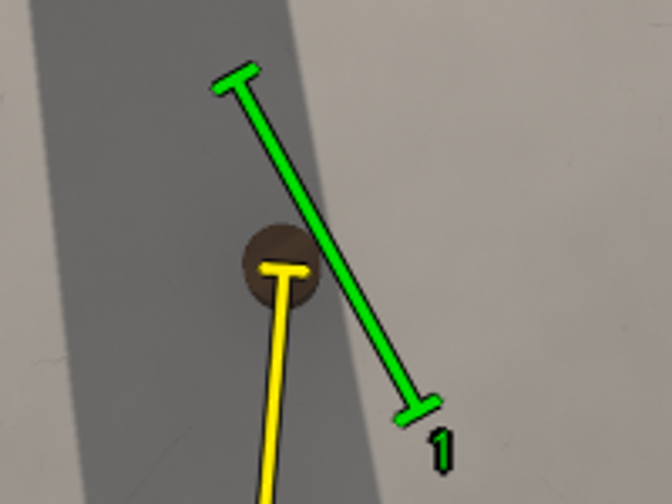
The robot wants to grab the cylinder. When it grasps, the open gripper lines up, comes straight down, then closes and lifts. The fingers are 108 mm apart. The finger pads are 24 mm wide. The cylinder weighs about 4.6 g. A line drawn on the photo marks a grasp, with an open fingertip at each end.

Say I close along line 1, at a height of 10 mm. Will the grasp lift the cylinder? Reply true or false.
true
